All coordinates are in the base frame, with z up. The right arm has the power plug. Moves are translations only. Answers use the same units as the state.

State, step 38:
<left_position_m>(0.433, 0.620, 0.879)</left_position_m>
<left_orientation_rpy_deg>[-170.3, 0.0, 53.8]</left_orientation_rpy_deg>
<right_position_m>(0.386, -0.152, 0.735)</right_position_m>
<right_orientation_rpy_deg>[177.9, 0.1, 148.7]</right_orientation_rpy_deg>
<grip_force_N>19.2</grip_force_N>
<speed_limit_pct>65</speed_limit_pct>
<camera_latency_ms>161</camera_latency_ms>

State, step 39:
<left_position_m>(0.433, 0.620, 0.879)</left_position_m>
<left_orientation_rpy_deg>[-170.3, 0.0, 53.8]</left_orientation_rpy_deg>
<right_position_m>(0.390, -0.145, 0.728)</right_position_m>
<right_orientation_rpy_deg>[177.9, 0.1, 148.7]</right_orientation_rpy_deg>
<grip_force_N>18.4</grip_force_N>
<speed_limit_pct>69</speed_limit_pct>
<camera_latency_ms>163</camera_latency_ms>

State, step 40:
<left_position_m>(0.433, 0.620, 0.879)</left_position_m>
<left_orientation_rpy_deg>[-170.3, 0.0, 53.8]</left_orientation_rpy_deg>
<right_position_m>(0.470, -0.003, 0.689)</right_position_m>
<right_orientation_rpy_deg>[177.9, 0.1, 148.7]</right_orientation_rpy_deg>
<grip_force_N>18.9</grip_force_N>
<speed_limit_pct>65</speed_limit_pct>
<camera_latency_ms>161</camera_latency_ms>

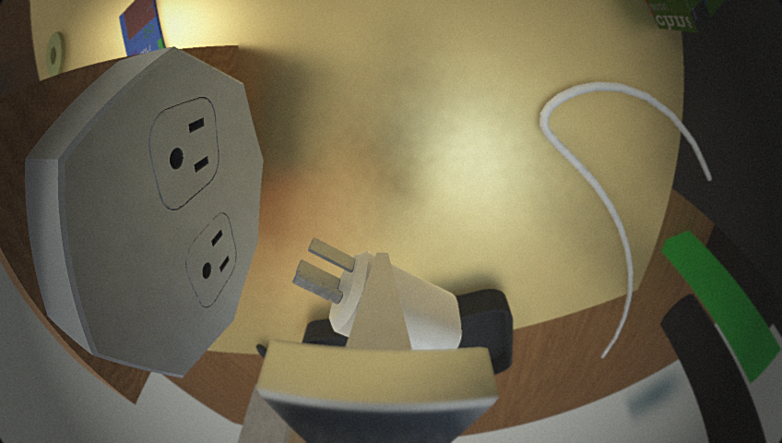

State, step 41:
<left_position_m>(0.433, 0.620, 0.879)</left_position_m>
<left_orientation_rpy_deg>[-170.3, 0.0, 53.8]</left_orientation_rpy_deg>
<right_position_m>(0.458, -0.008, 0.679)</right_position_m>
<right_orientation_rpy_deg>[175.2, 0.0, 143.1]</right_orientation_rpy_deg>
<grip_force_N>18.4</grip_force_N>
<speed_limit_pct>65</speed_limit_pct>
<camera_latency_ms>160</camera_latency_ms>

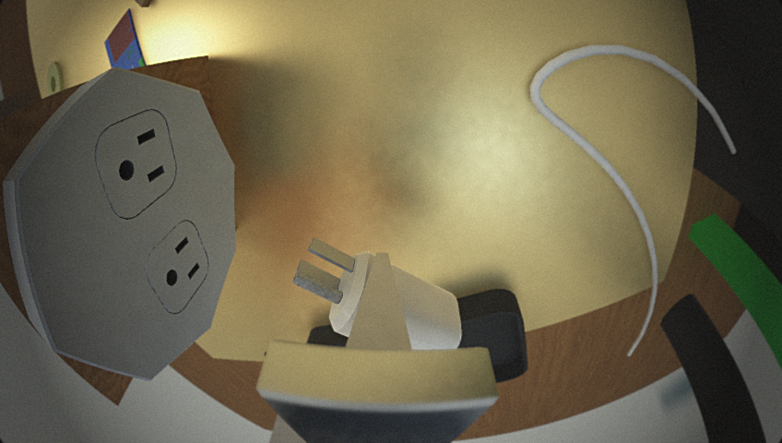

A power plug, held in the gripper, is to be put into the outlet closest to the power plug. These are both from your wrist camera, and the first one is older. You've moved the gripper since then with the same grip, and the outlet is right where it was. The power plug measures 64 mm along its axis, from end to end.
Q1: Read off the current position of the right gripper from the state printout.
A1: (0.458, -0.008, 0.679)
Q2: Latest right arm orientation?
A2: [175.2, 0.0, 143.1]
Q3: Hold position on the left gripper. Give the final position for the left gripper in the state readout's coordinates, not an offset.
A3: (0.433, 0.620, 0.879)
